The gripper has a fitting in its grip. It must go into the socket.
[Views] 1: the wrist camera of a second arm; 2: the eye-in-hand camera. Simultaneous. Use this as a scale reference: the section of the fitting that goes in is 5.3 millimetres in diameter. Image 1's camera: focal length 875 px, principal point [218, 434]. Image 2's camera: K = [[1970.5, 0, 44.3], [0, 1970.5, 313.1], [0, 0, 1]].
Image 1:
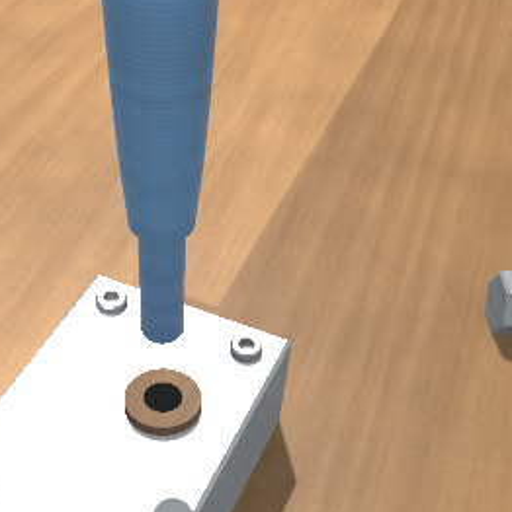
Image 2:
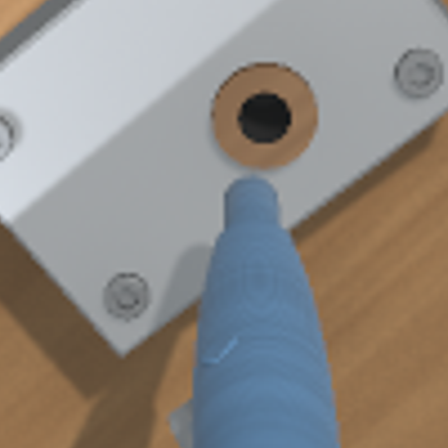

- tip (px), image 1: [162, 329]
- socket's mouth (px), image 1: [162, 397]
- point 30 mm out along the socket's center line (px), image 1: [161, 228]
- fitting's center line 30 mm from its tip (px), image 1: [161, 107]
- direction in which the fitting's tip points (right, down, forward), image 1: [-0.05, 0.61, 0.79]
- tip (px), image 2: [250, 201]
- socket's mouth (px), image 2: [264, 118]
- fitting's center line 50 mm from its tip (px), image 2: [262, 401]
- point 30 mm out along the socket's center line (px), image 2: [272, 202]
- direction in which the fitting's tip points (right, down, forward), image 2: [0.08, -0.35, 0.93]
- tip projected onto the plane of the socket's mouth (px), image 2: [247, 152]
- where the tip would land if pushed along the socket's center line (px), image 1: [162, 419]
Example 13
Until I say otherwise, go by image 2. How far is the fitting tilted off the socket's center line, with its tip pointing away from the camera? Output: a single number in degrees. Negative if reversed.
0
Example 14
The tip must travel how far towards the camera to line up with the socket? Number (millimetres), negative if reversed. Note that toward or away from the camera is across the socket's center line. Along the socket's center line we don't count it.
3.5
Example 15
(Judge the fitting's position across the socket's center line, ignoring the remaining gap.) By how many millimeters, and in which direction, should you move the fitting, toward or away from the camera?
3.5 mm toward the camera
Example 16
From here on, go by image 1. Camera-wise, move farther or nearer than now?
Farther
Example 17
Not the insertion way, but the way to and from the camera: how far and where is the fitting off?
4.0 mm too close to the camera
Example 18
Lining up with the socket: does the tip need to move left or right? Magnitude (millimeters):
0.0 mm
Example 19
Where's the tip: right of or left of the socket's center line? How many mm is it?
0.0 mm
